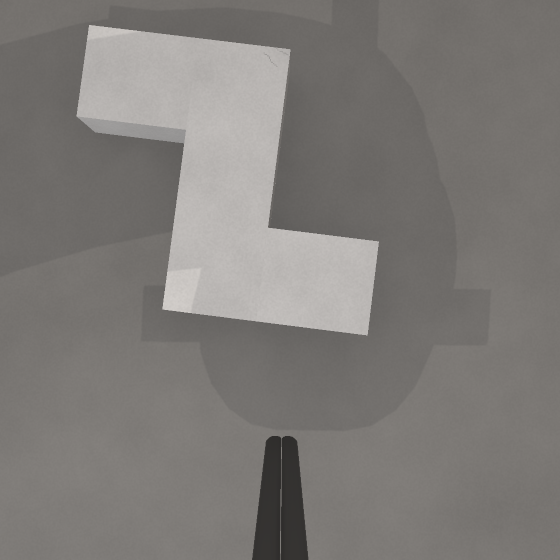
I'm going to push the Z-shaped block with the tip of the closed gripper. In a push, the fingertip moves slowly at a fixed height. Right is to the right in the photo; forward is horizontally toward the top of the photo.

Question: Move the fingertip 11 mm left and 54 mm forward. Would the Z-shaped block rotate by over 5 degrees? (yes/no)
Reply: no

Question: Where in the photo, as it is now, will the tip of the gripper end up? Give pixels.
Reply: (248, 273)
